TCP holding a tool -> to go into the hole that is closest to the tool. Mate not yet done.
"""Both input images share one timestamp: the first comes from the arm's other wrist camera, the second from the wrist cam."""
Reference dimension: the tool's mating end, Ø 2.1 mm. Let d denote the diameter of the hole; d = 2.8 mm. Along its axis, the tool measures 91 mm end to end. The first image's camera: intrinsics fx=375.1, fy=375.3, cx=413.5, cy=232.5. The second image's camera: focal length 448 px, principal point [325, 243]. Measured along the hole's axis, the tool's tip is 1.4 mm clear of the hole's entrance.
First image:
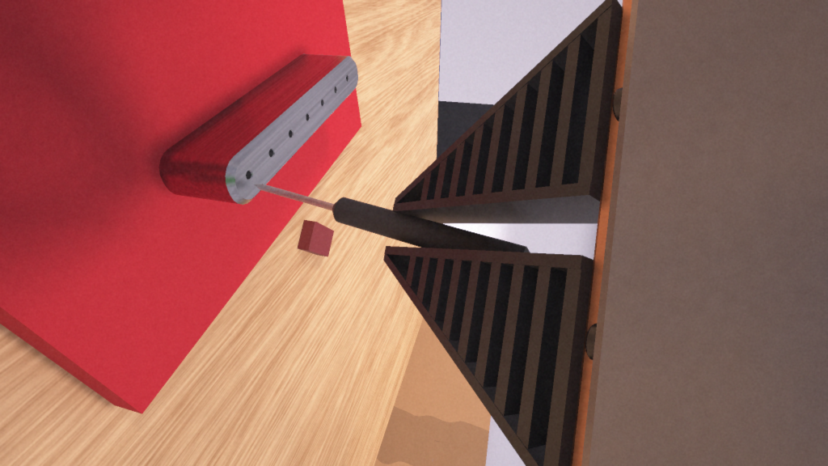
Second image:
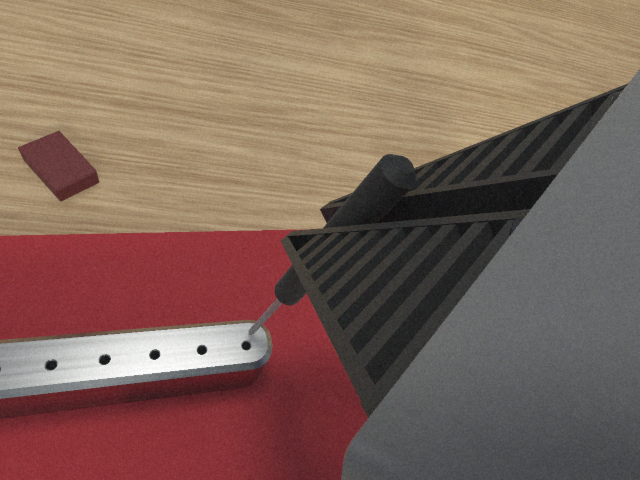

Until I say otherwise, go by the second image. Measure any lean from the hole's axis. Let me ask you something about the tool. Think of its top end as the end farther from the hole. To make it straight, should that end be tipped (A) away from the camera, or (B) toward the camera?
B
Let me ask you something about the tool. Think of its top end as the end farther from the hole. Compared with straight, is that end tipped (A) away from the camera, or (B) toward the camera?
A
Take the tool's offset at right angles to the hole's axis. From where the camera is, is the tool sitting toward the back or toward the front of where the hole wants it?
back
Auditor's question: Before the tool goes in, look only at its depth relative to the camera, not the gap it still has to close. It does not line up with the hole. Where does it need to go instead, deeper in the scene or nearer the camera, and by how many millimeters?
Nearer the camera, 3.2 mm
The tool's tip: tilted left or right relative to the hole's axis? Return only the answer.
left
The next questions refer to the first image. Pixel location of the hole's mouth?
[249, 175]
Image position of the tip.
[254, 184]
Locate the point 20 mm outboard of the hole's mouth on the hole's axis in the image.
[303, 182]
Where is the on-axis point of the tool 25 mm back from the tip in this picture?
[314, 202]
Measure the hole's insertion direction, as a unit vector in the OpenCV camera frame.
[-0.97, -0.14, 0.22]
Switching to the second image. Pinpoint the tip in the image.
[248, 334]
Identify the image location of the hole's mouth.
[246, 345]
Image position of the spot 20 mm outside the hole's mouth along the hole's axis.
[253, 323]
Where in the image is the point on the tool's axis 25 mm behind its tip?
[274, 306]
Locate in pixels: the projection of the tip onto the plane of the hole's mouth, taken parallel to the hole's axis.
[248, 336]
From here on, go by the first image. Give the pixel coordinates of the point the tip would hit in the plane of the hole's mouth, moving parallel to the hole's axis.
[251, 184]
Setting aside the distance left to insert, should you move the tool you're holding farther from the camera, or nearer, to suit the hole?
Nearer
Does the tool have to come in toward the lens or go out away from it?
in
